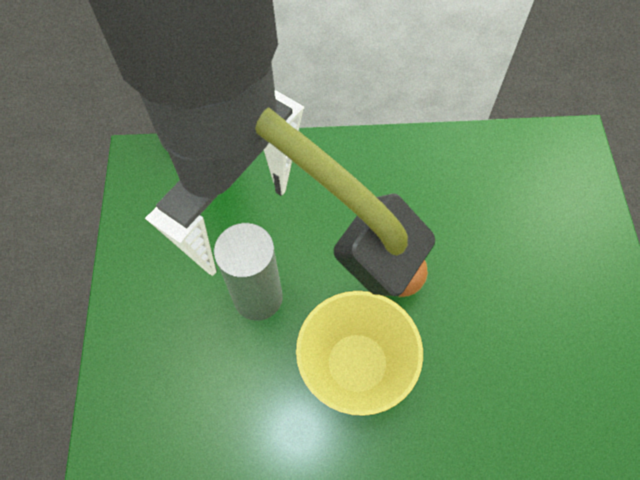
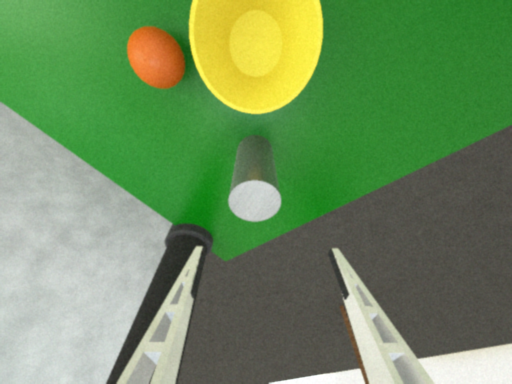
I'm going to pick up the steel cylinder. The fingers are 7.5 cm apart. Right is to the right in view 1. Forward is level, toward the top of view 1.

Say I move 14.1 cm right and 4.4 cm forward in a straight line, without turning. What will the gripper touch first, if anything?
Nothing
